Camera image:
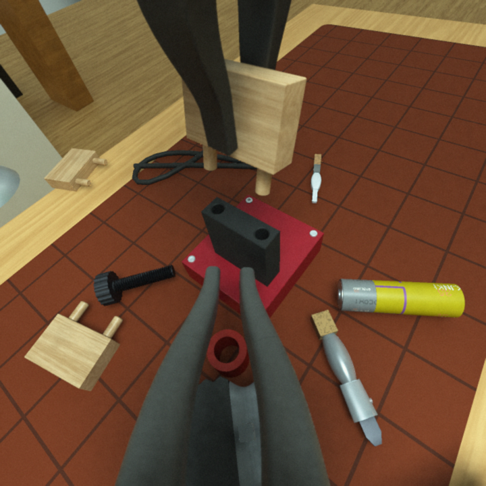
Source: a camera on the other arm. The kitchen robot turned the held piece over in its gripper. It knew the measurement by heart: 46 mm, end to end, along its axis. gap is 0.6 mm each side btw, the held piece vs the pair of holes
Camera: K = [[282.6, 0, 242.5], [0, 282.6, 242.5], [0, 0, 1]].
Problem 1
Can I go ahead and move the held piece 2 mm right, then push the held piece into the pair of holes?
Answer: No. That move goes the wrong way. Swing the held piece's top 10° left and 12° closer to the camera, pivoting on its bottom. Shift the held piece 2 mm left. Then push it straight in.
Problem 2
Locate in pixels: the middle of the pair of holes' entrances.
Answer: [238, 220]
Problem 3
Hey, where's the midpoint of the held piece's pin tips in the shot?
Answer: [235, 179]
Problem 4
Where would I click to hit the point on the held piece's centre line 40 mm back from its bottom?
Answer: [238, 84]
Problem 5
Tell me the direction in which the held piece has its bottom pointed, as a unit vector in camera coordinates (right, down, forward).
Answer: [-0.05, 0.73, 0.68]
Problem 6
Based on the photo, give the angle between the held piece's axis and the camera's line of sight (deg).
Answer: 60°
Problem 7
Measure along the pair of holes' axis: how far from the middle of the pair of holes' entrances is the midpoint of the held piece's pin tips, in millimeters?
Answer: 30 mm
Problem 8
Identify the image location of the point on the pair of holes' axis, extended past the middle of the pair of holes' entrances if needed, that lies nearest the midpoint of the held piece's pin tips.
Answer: [231, 180]
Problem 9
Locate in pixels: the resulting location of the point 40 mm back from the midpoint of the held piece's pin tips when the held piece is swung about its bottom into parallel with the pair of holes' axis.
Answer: [221, 95]
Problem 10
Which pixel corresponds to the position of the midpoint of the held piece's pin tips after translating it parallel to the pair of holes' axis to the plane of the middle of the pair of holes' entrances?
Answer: [241, 219]
